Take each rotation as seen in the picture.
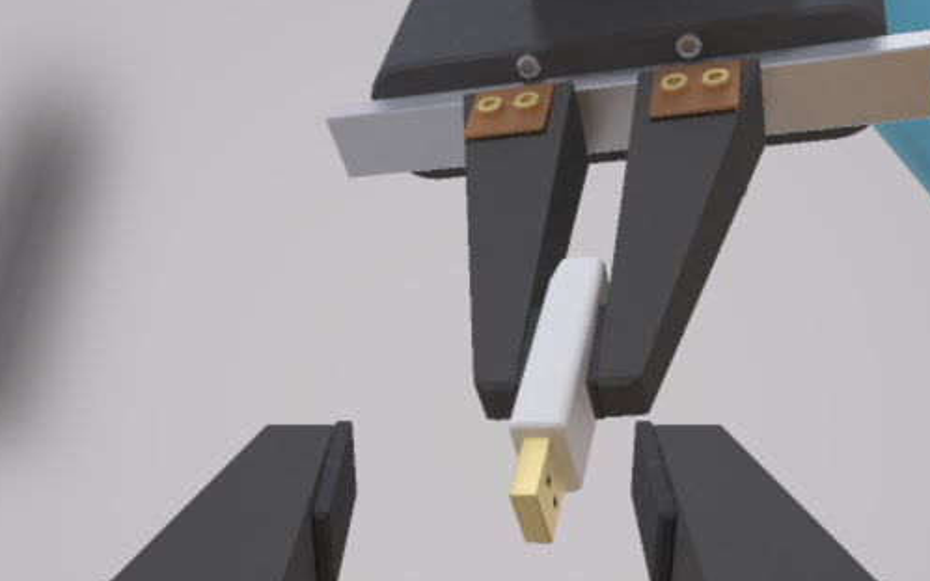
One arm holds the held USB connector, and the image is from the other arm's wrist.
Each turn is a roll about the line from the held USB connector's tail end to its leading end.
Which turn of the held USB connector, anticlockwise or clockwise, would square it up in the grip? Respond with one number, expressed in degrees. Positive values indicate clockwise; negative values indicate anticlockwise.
0
